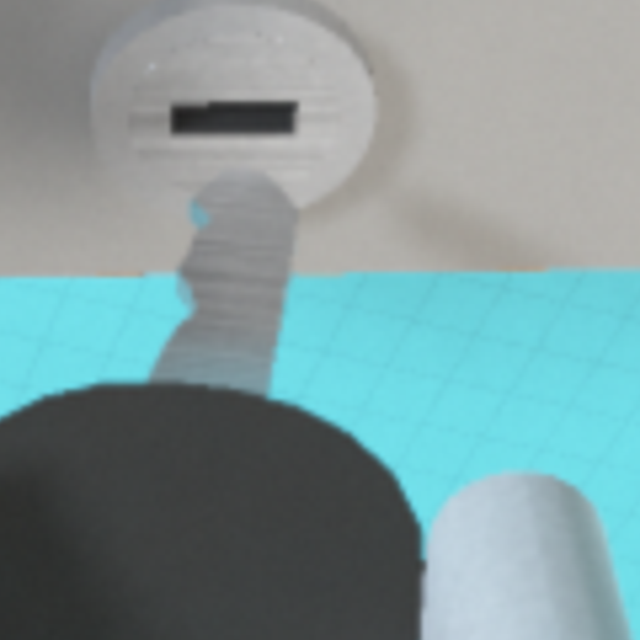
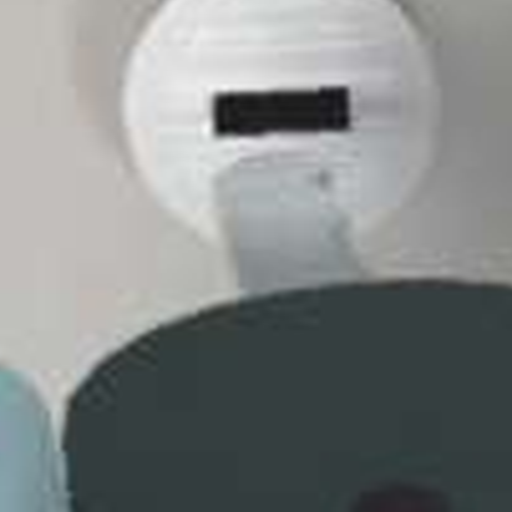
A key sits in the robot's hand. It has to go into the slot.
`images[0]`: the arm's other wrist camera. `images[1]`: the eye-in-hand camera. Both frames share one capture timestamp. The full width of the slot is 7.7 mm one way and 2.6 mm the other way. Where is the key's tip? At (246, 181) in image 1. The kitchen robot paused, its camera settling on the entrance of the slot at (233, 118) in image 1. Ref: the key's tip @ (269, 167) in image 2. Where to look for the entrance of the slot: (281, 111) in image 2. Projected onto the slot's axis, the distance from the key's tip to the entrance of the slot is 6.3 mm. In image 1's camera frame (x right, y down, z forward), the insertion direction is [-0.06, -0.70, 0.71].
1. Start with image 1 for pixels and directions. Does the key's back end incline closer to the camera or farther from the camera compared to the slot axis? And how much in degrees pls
0°

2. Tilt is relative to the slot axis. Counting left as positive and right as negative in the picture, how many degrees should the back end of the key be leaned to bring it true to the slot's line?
-11°

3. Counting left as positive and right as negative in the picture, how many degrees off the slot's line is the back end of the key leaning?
11°

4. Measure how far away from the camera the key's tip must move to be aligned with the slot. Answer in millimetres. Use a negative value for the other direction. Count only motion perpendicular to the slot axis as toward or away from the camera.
0.4

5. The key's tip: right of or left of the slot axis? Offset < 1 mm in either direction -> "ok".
ok
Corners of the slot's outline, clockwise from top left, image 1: (170, 102), (297, 101), (295, 134), (170, 135)
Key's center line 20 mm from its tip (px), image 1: (196, 428)
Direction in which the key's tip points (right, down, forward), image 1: [0.12, -0.70, 0.70]
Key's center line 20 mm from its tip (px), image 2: (328, 331)
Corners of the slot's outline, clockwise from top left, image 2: (209, 92), (349, 85), (351, 131), (213, 137)
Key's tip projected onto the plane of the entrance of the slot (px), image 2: (274, 119)
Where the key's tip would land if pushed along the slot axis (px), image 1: (240, 113)

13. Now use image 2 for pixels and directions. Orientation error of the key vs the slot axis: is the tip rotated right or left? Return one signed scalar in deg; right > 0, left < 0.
-10
